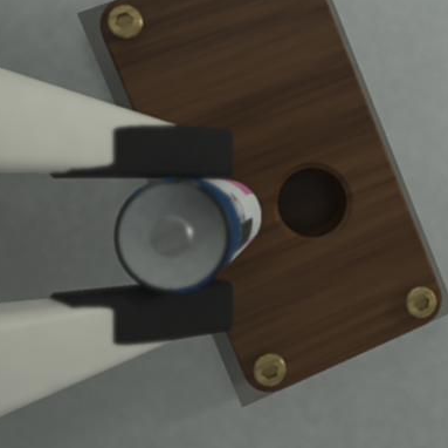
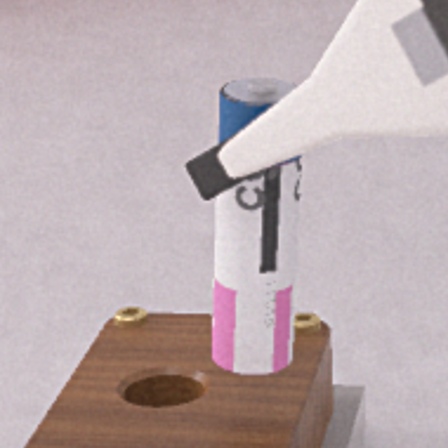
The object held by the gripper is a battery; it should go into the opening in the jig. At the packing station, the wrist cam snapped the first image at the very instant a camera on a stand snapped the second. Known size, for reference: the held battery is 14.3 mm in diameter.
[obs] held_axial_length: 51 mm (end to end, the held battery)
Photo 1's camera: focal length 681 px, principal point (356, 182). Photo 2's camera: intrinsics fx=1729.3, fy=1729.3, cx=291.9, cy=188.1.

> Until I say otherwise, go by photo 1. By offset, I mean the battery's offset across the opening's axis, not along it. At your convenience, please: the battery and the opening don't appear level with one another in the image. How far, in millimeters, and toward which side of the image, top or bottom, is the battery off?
Toward the bottom, 2.3 mm
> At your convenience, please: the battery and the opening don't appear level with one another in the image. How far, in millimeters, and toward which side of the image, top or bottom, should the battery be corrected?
Toward the top, 2.3 mm
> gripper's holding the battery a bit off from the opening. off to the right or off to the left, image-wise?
to the left
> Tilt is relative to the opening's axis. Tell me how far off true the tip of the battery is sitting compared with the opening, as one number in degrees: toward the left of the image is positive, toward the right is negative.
-5°
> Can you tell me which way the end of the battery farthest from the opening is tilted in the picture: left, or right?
Left
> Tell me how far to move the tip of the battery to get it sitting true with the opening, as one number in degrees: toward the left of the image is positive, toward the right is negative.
5°
